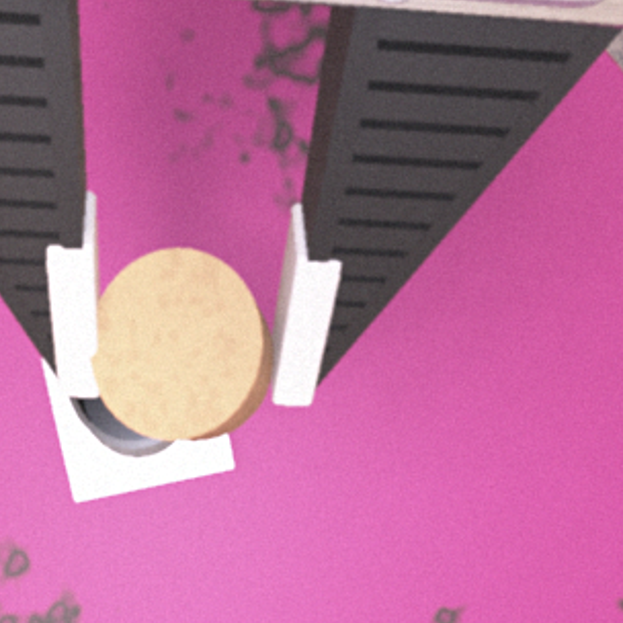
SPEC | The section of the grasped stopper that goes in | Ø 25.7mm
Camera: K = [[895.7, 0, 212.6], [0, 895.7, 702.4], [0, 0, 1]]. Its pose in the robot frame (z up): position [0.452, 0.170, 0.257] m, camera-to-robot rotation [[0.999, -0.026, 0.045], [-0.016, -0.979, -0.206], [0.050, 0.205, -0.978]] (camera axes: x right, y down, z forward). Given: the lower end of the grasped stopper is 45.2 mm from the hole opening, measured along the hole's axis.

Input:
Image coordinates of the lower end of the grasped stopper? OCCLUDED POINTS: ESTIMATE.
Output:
(216, 374)
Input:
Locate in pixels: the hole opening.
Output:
(130, 380)
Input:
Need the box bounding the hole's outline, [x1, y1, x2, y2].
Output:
[73, 319, 188, 440]
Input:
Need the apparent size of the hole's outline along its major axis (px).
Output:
122 px
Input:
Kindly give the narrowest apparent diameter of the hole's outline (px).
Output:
115 px
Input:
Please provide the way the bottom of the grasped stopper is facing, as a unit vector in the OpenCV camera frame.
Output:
[0.25, -0.19, 0.95]
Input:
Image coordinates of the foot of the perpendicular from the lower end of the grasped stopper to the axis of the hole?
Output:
(120, 342)
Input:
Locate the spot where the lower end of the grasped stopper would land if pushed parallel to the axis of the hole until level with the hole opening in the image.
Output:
(206, 404)
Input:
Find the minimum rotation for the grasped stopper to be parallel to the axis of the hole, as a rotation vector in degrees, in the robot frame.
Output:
[1, 17, 0]
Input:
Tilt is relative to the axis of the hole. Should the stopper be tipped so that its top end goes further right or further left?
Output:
right
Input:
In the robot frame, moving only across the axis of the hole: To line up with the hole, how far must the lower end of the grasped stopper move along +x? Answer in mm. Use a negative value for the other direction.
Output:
-17
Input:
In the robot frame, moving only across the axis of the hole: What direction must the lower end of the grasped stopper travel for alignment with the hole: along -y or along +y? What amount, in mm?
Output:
+y, 5 mm
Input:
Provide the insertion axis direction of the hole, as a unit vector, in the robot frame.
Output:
[0.00, 0.00, -1.00]
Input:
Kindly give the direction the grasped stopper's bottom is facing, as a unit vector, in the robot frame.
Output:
[0.30, -0.01, -0.95]
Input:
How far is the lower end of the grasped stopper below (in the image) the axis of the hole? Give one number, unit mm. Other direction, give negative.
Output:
+5
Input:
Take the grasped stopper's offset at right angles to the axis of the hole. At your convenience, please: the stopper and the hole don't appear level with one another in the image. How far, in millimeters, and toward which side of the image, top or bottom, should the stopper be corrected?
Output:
Toward the top, 5 mm
